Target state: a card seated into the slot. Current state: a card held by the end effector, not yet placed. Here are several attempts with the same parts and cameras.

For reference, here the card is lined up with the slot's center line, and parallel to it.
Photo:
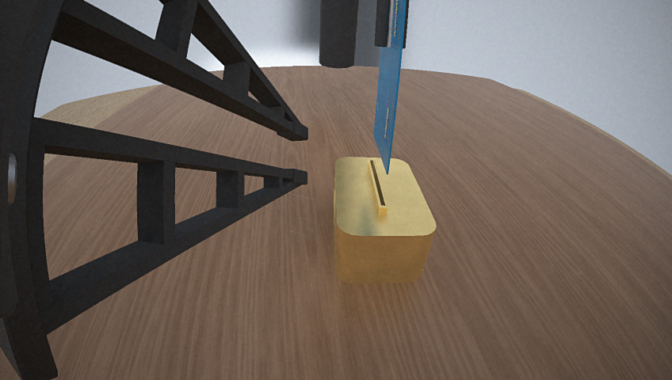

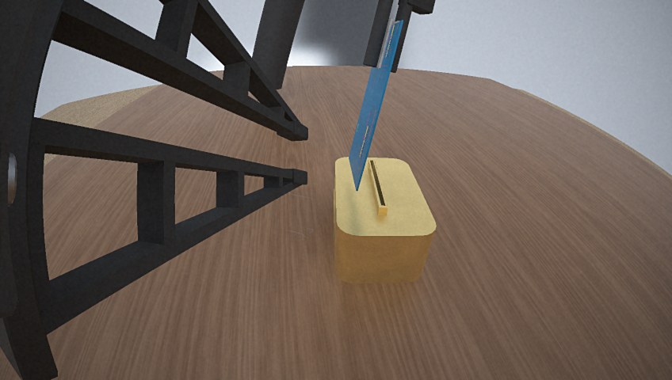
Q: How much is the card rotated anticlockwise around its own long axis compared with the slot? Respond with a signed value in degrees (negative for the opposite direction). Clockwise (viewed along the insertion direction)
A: 0
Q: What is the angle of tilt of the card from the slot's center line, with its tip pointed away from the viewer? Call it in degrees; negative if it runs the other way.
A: -9
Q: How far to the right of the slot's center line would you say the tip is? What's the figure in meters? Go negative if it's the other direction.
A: -0.0151
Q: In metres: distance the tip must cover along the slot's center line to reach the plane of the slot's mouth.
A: 0.0077 m

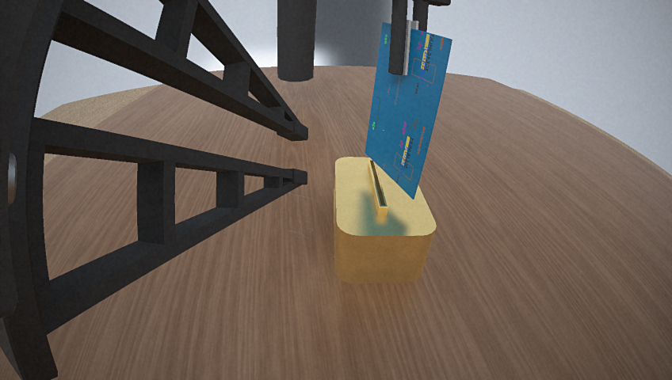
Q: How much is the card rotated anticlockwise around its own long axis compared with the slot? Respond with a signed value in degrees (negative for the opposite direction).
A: 25
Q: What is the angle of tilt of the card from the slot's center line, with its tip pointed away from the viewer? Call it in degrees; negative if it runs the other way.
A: 4
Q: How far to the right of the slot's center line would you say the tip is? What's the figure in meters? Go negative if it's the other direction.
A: 0.0058
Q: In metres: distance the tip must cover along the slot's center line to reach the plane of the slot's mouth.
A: 0.0058 m

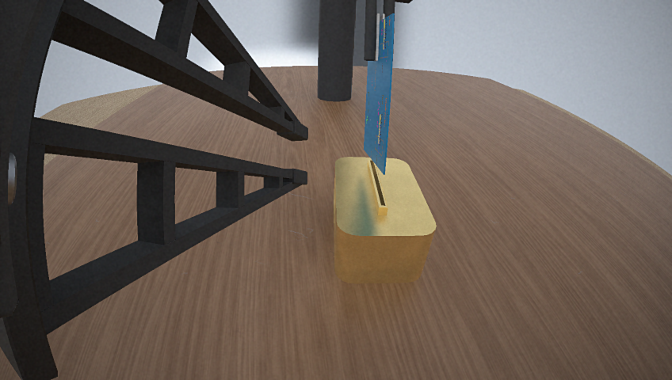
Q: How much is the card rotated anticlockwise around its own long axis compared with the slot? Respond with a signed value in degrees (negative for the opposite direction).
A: 6
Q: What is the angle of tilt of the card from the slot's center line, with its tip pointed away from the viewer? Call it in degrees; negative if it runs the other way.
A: -9
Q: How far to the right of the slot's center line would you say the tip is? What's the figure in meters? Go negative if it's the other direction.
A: -0.0038
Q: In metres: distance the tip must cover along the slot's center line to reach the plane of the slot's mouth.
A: 0.0093 m

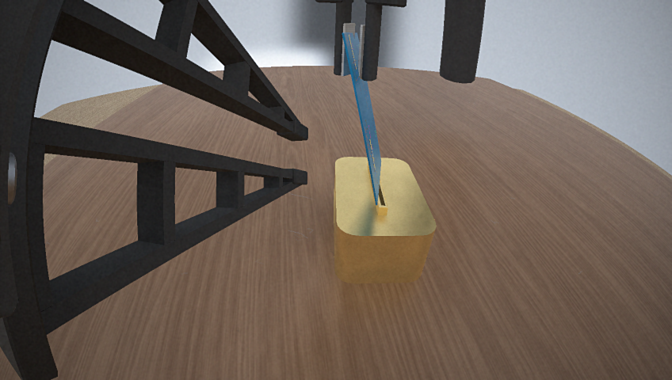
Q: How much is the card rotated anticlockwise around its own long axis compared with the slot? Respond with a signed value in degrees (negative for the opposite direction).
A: -11
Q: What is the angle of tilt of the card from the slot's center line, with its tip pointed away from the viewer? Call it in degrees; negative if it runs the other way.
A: -1
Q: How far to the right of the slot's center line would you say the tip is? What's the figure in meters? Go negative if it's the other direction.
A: 0.0015
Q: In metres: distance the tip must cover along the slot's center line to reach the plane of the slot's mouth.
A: 0.0033 m

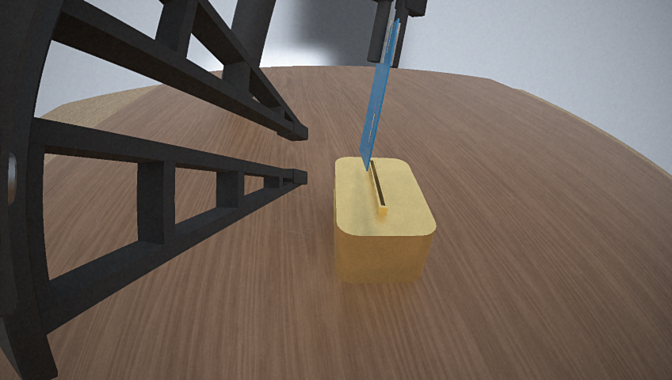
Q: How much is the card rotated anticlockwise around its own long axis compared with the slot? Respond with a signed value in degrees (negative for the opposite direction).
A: -2
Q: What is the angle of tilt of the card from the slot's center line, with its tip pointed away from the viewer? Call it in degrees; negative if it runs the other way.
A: -13
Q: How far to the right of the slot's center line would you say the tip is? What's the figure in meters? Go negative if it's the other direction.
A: -0.0101
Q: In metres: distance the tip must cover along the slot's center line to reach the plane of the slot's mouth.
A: 0.0078 m

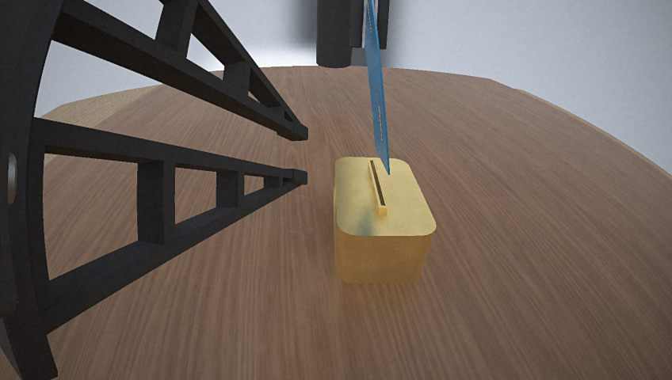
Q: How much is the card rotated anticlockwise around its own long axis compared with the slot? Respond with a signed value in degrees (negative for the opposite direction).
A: -1
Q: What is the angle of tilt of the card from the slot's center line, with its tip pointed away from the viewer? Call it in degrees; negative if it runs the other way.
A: -9
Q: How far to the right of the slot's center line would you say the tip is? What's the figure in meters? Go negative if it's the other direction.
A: 0.0014
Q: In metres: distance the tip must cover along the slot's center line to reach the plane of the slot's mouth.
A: 0.0190 m

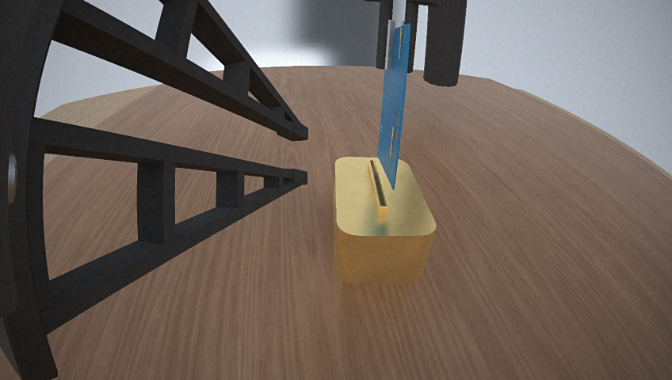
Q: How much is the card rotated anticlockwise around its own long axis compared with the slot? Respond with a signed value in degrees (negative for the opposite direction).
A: 0
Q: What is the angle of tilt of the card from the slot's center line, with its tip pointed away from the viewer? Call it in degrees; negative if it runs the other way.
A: -6
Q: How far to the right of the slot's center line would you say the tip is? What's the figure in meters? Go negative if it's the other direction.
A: 0.0043
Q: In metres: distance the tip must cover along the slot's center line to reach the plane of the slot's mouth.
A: 0.0056 m
